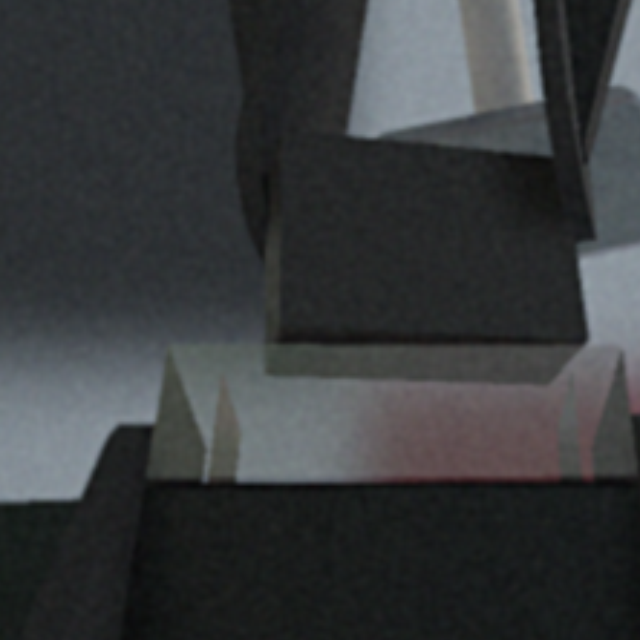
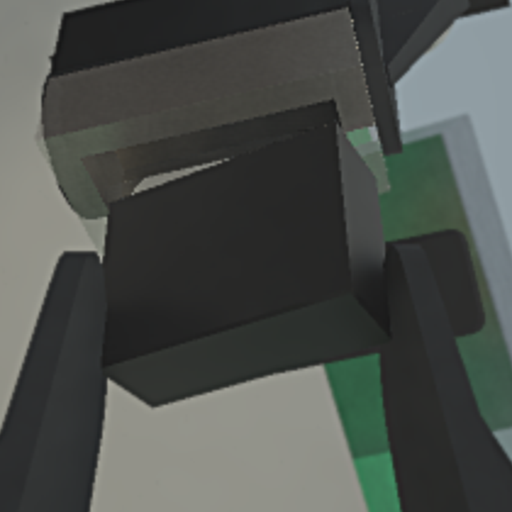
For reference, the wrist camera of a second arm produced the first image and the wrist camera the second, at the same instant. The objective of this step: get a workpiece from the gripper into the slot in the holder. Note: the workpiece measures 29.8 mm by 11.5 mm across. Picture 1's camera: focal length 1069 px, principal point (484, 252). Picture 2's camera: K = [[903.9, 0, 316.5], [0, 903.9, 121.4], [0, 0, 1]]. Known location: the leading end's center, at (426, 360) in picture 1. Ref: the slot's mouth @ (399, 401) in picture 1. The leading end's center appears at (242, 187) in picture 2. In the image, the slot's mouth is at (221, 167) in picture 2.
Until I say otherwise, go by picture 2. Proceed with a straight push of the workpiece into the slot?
Not yet. Swing the workpiece's rear end 8° toward the camera, pivoting on its leading end. Roll it 14° clockwise, as seen from its rear end. Shift the workpiece 0.24 cm left and 0.06 cm away from the camera. Then push it straight in.
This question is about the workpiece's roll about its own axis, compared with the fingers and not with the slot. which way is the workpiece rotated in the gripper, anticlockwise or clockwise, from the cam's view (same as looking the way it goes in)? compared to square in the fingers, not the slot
anticlockwise
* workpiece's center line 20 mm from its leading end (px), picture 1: (415, 186)
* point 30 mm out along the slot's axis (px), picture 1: (405, 160)
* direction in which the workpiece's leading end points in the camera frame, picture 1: [0.08, 0.88, -0.47]
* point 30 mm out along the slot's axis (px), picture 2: (225, 375)
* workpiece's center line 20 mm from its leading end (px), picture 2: (243, 339)
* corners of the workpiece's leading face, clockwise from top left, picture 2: (109, 200), (335, 118), (375, 175), (162, 247)
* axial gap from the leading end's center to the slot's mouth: 0.44 cm
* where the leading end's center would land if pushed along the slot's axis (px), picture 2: (241, 162)
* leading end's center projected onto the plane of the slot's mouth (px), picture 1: (426, 401)
